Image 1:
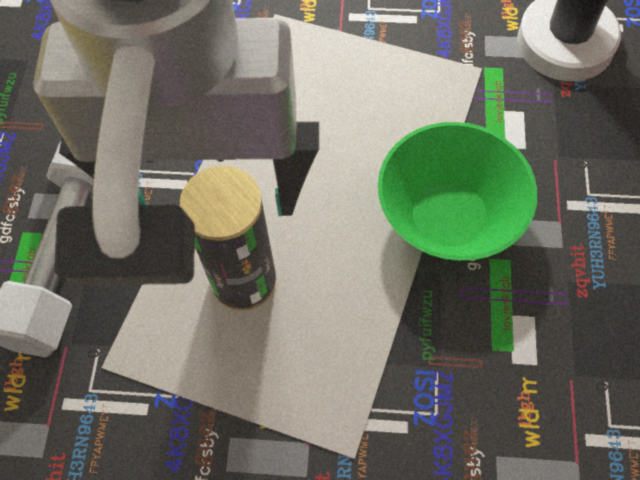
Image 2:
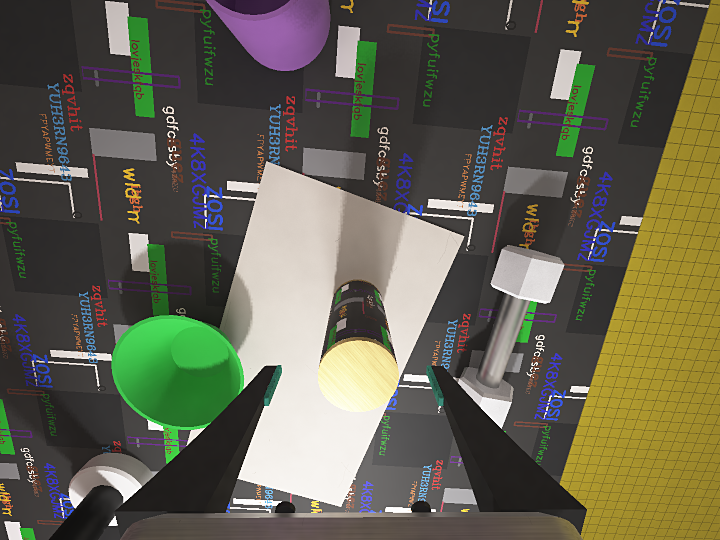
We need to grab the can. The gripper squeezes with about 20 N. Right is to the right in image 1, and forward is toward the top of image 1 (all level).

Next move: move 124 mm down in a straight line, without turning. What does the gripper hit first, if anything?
The can
